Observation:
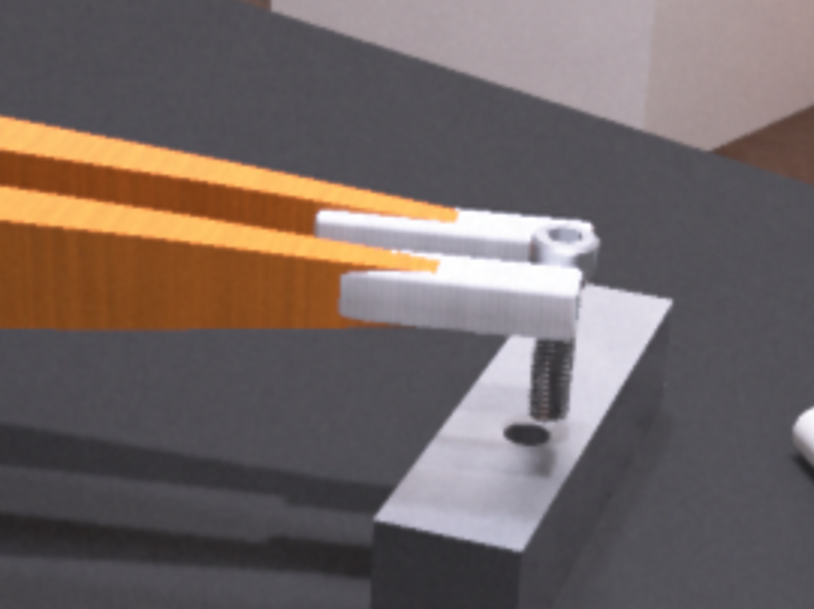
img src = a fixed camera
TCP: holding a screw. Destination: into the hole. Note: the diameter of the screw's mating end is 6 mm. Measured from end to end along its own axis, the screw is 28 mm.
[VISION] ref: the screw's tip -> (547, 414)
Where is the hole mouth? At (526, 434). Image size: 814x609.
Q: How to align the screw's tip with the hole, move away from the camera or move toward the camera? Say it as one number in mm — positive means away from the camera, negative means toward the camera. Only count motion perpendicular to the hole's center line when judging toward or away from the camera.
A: -2
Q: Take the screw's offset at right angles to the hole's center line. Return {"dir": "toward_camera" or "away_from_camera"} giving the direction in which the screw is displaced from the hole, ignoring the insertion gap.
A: {"dir": "away_from_camera"}
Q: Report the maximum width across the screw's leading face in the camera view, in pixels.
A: 41 px
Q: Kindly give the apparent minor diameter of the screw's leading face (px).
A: 20 px
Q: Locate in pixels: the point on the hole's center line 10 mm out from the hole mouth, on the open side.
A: (531, 370)
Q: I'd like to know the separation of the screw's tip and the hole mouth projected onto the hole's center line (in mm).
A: 2 mm
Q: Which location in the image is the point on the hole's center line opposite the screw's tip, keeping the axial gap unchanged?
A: (528, 418)
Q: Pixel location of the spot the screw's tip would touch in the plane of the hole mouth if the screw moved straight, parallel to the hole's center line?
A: (546, 429)
